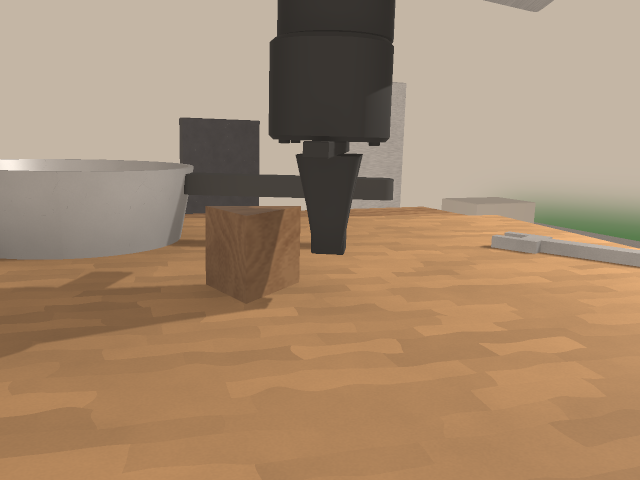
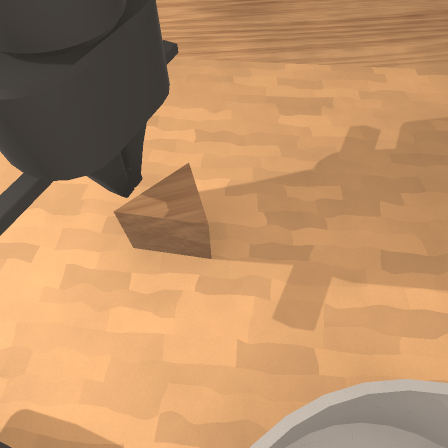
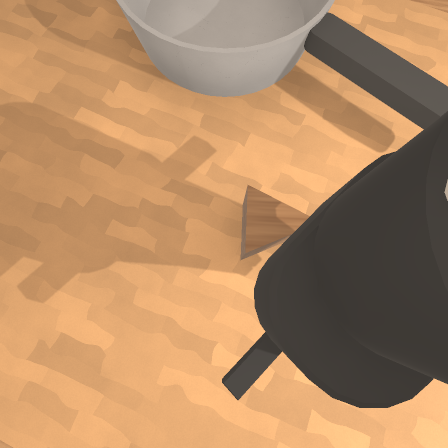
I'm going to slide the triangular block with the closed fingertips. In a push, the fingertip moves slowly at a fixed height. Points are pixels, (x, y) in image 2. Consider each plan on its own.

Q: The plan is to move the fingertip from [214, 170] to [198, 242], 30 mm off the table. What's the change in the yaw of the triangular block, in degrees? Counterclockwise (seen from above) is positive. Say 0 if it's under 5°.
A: -21

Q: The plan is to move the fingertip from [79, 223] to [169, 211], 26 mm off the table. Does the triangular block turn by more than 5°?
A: Yes

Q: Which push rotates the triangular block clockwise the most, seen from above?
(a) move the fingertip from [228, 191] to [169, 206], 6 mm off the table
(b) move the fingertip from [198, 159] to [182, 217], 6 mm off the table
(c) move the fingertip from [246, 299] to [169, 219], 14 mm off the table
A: (b)
